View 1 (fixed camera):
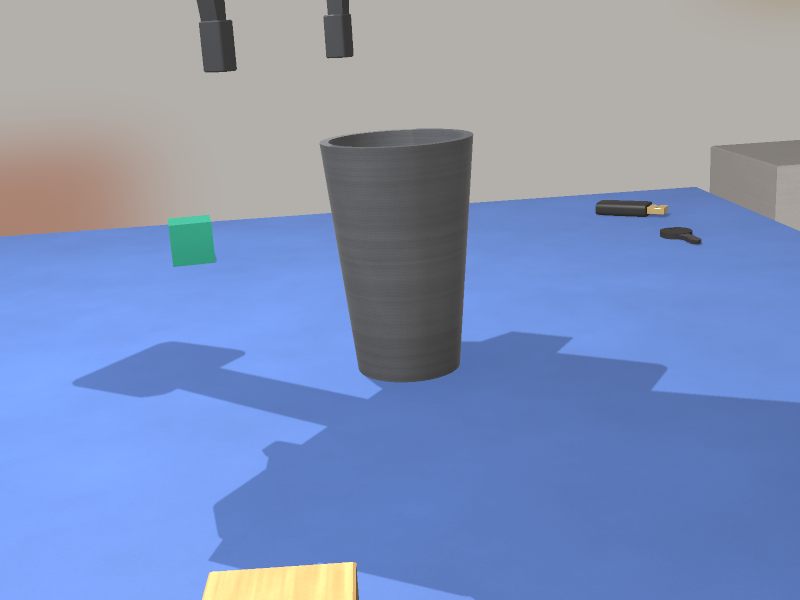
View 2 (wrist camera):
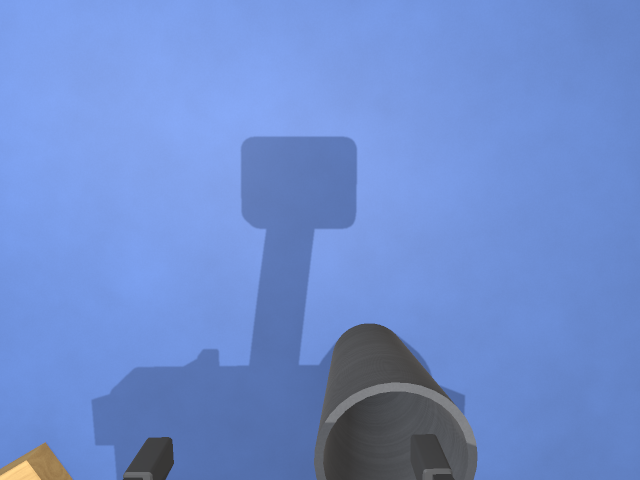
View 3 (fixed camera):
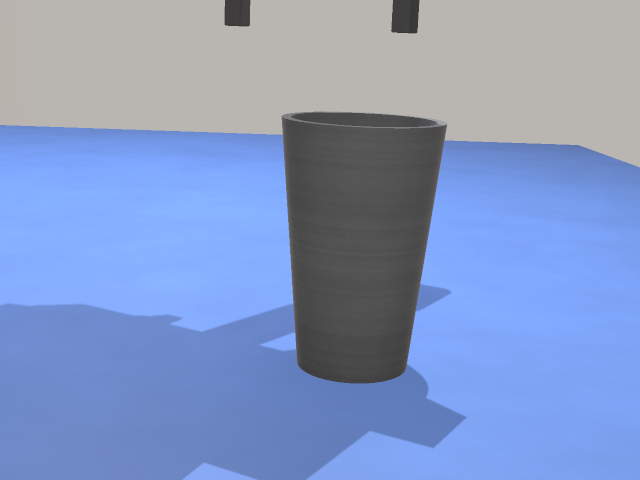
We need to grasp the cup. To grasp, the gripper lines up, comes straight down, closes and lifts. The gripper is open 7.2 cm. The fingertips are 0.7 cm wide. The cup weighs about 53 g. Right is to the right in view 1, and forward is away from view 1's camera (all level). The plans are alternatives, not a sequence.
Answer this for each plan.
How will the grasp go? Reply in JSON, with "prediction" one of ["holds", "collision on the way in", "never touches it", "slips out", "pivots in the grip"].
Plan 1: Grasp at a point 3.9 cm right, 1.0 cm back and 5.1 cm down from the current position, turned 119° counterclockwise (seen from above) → {"prediction": "slips out"}
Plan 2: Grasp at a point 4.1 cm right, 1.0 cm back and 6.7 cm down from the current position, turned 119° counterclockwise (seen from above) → {"prediction": "slips out"}
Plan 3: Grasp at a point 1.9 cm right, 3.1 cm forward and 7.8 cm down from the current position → {"prediction": "slips out"}
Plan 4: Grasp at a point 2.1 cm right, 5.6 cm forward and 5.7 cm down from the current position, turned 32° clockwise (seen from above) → {"prediction": "never touches it"}
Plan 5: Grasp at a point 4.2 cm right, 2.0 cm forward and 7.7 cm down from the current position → {"prediction": "holds"}
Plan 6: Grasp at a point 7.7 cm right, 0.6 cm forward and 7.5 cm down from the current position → {"prediction": "never touches it"}
